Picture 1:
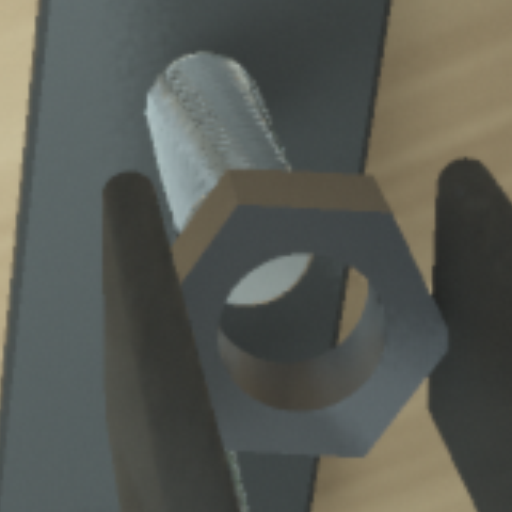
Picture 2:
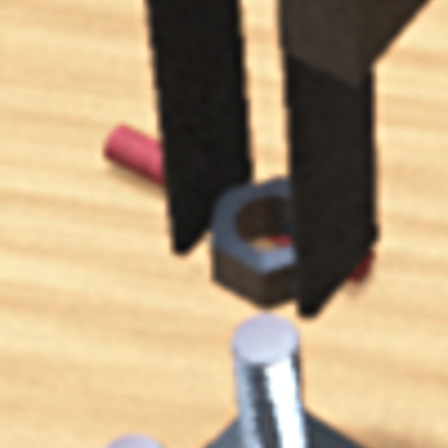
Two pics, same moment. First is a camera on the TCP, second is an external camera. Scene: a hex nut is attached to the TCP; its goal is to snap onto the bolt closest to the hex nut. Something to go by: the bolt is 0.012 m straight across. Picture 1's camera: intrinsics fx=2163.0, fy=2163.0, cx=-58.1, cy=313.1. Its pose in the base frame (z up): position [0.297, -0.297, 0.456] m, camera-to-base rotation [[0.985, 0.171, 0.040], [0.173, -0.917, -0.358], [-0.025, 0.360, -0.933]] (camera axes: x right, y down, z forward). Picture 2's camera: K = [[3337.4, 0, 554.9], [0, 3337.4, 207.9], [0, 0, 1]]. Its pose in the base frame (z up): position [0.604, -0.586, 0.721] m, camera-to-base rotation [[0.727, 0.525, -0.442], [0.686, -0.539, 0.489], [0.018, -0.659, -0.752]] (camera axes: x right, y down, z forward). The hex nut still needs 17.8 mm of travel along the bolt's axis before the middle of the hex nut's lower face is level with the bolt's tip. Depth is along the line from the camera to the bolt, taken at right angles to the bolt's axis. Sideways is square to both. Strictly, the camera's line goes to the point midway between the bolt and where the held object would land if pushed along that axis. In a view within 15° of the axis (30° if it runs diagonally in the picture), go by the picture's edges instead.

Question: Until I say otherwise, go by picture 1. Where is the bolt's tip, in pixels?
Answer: [247, 244]
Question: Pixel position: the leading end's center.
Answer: [288, 289]
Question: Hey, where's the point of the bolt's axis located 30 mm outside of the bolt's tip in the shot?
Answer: [291, 380]
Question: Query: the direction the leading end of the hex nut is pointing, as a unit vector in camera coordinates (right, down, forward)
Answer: [0.05, -0.33, 0.94]
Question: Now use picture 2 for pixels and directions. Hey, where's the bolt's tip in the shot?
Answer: [265, 338]
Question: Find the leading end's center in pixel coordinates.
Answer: [274, 264]
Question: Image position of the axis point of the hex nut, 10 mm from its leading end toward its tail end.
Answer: [271, 223]
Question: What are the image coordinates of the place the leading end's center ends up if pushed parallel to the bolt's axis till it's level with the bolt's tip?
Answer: [279, 331]
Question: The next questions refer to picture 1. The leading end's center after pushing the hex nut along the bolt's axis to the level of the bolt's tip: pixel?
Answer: [262, 216]
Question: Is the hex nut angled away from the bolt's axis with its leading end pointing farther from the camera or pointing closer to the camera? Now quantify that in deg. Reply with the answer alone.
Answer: Farther, 2°
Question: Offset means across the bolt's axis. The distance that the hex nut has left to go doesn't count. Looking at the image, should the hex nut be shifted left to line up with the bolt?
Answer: Yes
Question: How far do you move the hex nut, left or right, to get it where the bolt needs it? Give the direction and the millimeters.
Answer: 1.9 mm left
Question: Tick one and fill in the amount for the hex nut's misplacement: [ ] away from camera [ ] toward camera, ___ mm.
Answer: Toward camera, 2.0 mm
